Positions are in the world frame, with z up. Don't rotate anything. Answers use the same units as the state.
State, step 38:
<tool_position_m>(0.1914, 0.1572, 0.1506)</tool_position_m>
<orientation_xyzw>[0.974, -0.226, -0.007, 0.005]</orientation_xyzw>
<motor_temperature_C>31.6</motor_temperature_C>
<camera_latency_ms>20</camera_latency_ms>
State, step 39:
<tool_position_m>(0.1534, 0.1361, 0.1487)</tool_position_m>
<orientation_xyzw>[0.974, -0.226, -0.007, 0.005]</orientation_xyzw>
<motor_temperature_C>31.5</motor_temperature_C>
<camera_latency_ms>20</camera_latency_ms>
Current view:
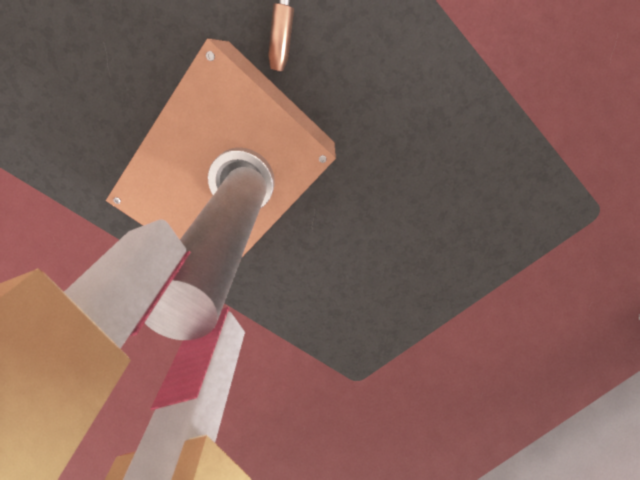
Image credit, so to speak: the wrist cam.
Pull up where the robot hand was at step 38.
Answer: (0.1914, 0.1572, 0.1506)

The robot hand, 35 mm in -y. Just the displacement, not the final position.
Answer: (0.0000, -0.0350, 0.0000)
